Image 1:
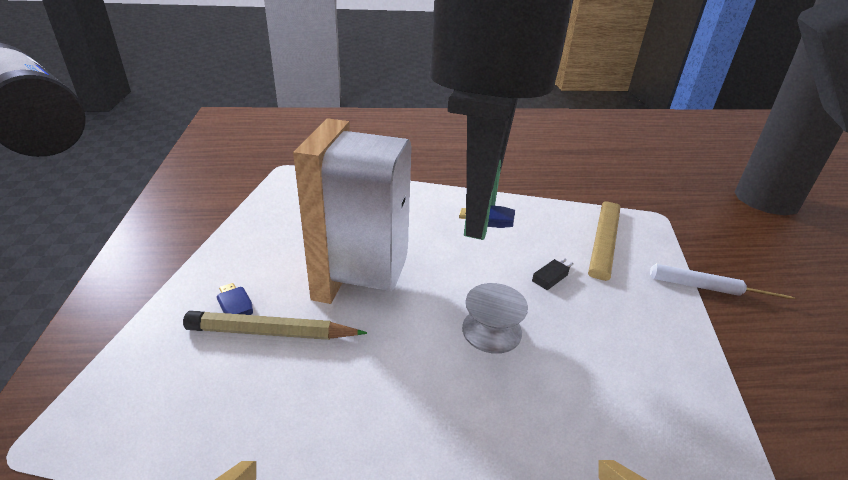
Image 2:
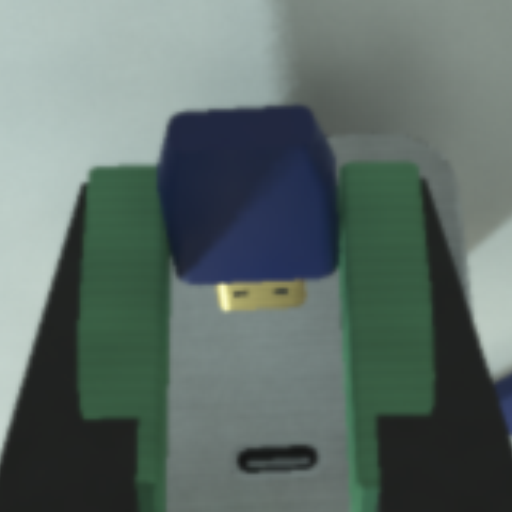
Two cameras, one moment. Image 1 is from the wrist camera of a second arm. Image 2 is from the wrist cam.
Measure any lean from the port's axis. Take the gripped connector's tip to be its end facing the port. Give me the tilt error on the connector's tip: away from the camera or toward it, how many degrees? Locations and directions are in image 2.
Away from the camera, 4°
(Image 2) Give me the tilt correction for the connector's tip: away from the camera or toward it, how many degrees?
Toward the camera, 4°
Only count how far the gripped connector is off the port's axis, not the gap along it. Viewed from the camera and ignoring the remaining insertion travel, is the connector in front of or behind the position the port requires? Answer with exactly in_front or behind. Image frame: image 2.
behind
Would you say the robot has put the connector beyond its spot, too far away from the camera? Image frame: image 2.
Yes
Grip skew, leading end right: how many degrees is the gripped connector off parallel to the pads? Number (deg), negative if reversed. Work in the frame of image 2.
+4
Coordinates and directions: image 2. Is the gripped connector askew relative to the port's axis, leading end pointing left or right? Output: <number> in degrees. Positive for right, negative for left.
-1
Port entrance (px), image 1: (403, 202)
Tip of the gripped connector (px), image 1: (460, 213)
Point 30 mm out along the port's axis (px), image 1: (460, 211)
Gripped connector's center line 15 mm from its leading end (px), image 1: (490, 215)
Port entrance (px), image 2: (277, 459)
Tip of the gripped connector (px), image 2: (262, 299)
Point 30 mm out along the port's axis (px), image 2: (253, 305)
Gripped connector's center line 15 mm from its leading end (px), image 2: (251, 210)
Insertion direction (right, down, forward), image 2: [0.11, 0.59, 0.80]
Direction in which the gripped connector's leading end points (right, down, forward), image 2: [0.09, 0.53, 0.84]
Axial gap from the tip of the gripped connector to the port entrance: 29.9 mm
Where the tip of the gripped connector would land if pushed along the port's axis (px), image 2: (285, 452)
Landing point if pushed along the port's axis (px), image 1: (402, 204)
